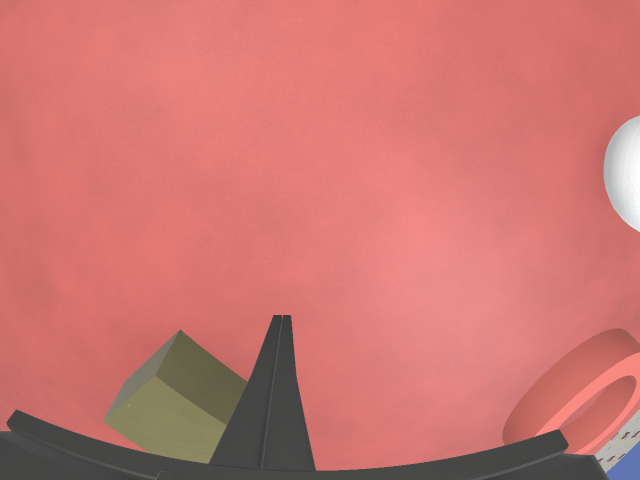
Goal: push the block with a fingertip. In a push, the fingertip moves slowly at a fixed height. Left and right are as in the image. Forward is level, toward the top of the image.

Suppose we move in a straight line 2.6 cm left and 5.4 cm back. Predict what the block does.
It slides, and turns clockwise by about 35° (seen from above).

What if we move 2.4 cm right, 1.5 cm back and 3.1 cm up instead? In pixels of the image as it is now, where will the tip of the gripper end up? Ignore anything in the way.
(360, 432)
